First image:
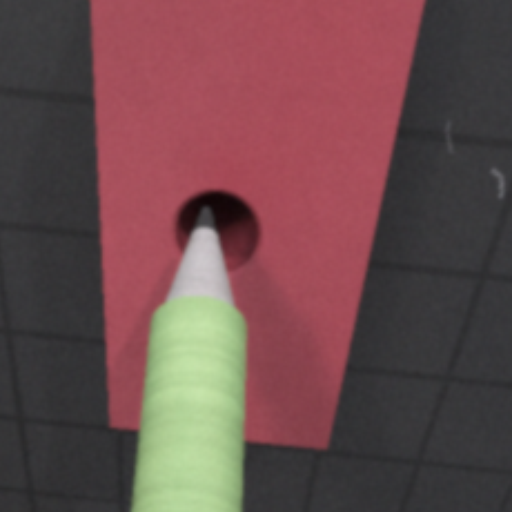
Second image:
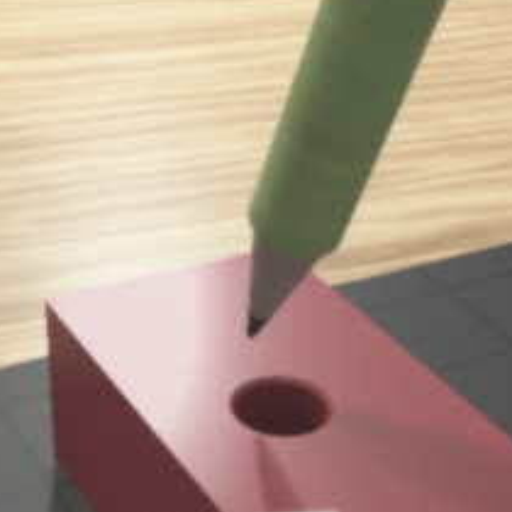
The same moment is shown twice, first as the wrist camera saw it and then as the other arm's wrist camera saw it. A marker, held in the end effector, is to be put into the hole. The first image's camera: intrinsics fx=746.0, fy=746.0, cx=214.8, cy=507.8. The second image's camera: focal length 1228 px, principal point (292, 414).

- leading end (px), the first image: (206, 210)
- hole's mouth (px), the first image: (216, 236)
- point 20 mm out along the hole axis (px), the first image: (208, 279)
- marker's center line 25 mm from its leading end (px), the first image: (200, 309)
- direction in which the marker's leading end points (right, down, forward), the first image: [0.04, -0.89, 0.44]
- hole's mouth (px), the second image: (281, 405)
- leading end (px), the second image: (250, 335)
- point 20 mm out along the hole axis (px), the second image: (288, 315)
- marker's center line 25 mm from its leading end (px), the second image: (287, 242)
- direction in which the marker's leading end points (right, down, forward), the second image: [-0.28, 0.61, 0.74]
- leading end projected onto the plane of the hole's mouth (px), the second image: (248, 381)
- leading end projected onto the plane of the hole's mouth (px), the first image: (211, 189)

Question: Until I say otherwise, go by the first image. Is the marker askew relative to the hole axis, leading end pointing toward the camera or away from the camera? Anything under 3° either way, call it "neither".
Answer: toward

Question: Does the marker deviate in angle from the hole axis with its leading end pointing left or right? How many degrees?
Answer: 6° left

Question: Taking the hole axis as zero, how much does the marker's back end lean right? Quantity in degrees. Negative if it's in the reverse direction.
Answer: 6

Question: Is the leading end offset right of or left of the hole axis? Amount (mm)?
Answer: 3.1 mm left

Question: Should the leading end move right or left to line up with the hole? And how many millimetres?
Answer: 3.1 mm right

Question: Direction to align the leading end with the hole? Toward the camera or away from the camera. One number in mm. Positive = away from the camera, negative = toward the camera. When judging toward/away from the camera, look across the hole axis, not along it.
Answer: 9.5

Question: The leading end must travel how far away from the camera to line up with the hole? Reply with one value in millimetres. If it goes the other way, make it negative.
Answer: 9.5

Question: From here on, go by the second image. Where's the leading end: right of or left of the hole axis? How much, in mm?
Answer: 6.8 mm left

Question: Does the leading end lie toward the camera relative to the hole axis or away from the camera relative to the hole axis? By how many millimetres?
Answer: 7.3 mm away

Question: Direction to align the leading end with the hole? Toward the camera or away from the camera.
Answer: toward
